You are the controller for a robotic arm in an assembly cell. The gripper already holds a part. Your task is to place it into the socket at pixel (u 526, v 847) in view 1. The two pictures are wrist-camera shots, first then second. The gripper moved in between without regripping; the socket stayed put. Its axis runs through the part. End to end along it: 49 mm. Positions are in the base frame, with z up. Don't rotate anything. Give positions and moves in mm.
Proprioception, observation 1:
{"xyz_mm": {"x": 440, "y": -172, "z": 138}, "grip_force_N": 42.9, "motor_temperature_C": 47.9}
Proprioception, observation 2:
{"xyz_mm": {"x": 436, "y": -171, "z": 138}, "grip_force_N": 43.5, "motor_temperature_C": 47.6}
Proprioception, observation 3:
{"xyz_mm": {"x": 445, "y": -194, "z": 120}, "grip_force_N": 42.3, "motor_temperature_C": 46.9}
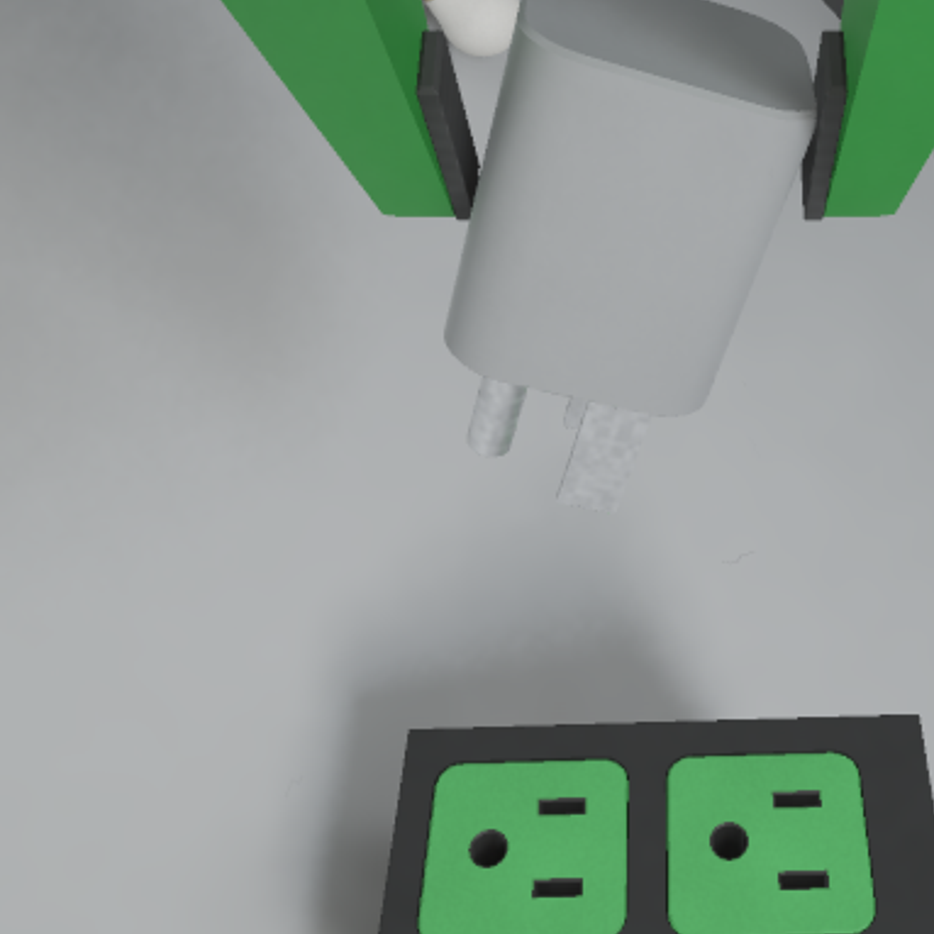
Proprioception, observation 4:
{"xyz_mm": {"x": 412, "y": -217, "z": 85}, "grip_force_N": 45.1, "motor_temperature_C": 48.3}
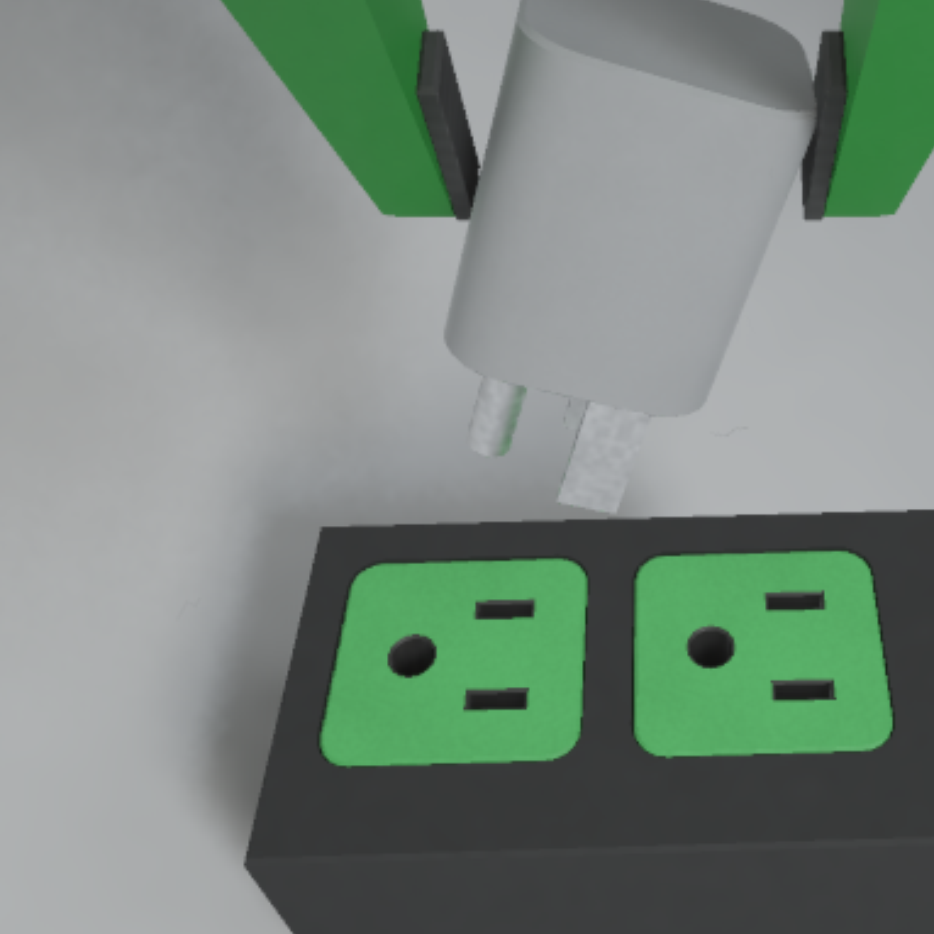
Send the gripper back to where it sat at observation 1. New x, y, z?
{"x": 440, "y": -172, "z": 138}
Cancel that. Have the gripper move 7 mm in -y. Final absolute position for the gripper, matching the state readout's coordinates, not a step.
{"x": 412, "y": -224, "z": 85}
